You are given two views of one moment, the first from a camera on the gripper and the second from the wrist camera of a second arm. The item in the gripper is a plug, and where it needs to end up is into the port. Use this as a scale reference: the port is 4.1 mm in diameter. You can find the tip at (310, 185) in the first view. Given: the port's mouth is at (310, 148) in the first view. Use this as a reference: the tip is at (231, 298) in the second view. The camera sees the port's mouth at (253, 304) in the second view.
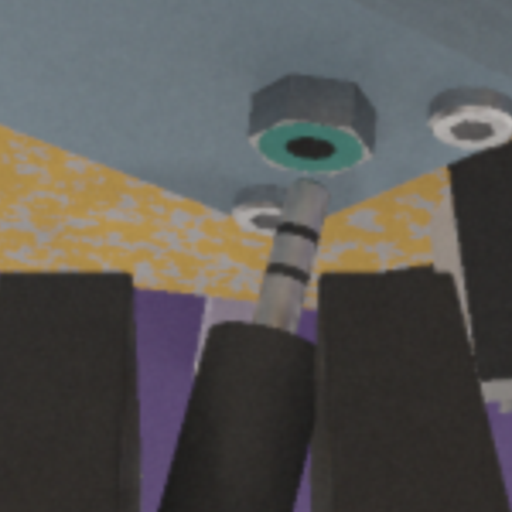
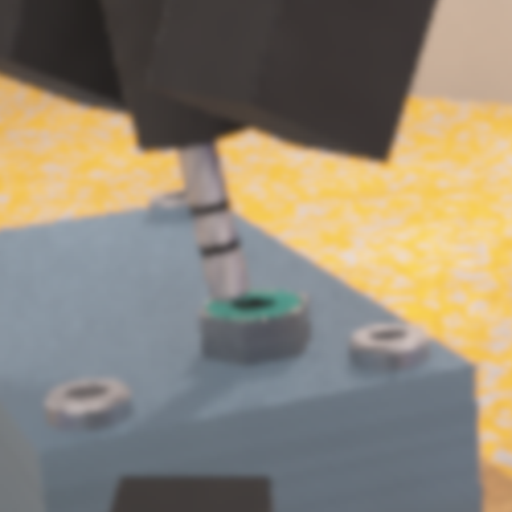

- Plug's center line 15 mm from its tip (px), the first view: (265, 359)
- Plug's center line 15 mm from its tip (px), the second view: (192, 127)
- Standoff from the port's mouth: 1.6 mm
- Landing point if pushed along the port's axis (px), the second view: (233, 316)
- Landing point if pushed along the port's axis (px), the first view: (312, 167)

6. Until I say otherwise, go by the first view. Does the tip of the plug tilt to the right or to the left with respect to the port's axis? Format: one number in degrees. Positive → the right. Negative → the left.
+8.8

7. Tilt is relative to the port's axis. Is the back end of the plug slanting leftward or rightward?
It slants leftward.

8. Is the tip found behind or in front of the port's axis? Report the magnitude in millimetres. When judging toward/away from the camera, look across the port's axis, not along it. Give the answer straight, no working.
Behind, 3.5 mm

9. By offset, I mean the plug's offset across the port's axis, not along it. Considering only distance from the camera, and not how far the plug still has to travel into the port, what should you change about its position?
Move it closer to the camera

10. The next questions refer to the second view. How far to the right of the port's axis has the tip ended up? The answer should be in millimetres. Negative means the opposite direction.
-1.8

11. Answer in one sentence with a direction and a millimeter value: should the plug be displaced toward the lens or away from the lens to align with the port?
It should be displaced 3.0 mm away from the lens.
